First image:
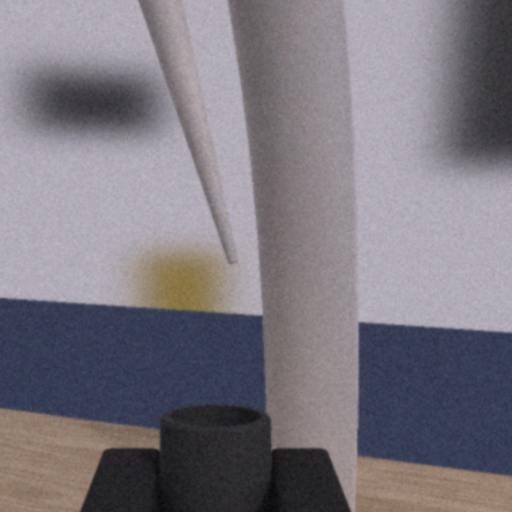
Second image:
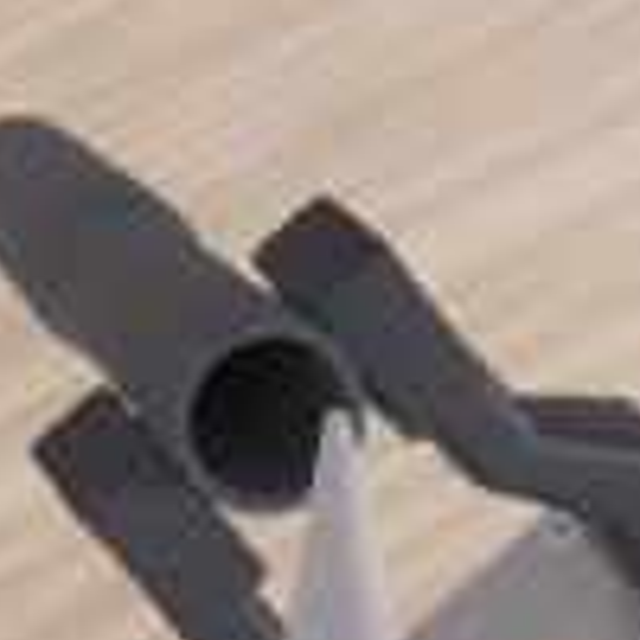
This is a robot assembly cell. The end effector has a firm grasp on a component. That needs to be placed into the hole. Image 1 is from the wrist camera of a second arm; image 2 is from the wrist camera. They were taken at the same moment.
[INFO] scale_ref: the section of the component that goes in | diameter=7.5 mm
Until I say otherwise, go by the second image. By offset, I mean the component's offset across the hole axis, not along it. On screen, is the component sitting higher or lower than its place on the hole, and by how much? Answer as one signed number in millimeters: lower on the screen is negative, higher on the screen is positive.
+4.7 mm

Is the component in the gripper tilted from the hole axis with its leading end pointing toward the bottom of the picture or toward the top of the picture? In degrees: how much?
6 degrees up

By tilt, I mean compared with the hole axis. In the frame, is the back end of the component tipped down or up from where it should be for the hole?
down

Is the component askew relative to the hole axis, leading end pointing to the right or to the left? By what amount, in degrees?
14 degrees right

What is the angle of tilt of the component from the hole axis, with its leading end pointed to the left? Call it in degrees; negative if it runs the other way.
-14
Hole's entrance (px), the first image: (215, 415)
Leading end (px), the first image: (233, 262)
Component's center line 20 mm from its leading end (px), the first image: (199, 140)
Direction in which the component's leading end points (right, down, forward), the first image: [0.26, 0.96, -0.13]
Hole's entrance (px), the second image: (270, 418)
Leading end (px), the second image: (336, 419)
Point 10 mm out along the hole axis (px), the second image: (301, 448)
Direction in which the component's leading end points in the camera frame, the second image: [-0.02, -0.31, 0.95]
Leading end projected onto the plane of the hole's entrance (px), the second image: (264, 358)
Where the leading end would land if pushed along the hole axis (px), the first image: (233, 409)

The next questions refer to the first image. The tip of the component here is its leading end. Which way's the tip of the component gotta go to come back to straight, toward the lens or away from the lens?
Away

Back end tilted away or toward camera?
away

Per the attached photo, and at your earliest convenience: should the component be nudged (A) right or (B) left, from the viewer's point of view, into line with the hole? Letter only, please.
B

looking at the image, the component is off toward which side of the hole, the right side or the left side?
the right side
